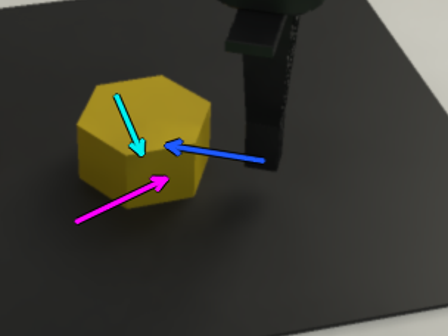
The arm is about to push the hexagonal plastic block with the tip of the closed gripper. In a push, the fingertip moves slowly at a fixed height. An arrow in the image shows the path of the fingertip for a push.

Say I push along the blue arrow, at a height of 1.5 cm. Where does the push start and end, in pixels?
From [262, 160] to [167, 145]

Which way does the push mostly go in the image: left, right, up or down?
left

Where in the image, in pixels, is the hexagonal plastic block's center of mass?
[144, 140]

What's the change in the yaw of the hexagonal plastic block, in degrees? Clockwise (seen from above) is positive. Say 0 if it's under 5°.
0
